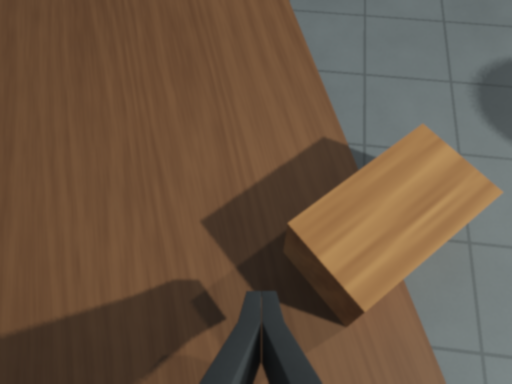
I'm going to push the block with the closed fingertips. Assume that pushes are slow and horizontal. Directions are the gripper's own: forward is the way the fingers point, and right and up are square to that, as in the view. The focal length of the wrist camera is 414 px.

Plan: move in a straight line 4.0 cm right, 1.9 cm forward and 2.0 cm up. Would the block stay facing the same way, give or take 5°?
Yes

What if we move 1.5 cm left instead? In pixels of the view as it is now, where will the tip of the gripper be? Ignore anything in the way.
[218, 310]

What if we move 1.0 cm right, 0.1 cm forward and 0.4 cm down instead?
[289, 319]
